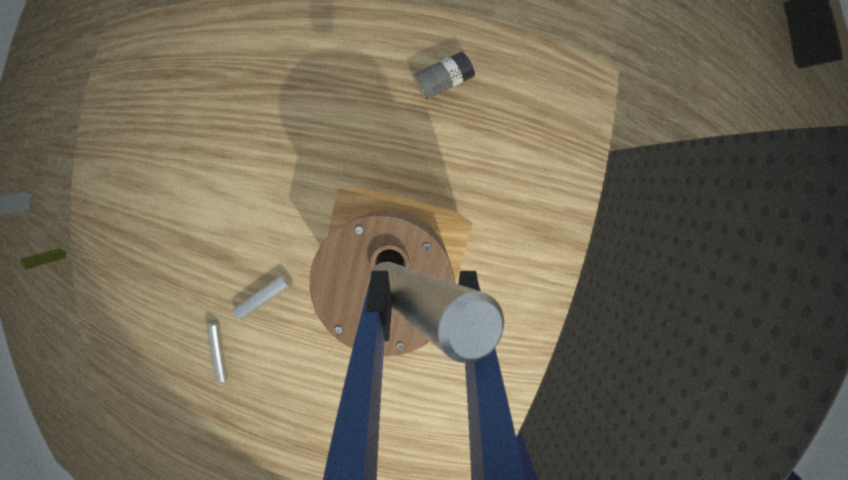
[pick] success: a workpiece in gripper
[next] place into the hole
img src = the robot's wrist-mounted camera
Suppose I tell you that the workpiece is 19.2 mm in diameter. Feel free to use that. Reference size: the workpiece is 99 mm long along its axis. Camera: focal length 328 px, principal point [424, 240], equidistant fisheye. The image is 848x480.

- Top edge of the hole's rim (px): [389, 249]
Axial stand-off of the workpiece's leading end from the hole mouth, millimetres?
Unclear when looking along the axis: roughly 24 to 46 mm. A side view would help.
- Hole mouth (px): [389, 264]
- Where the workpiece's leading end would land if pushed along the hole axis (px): [392, 263]
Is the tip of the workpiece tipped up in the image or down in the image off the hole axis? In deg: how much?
8° down
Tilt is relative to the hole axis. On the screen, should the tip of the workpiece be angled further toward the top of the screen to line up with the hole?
Yes
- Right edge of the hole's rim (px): [404, 264]
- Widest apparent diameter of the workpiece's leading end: 28 px
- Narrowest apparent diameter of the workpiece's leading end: 27 px
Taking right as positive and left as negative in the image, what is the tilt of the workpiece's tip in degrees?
-20°
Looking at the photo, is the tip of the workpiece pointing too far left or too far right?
It's pointing too far left.
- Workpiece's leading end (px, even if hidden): [385, 279]
